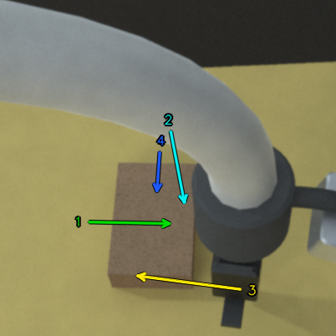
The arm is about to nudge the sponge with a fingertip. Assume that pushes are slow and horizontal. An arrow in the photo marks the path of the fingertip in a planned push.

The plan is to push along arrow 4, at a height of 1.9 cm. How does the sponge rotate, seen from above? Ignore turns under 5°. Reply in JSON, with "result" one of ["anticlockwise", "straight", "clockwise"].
{"result": "straight"}
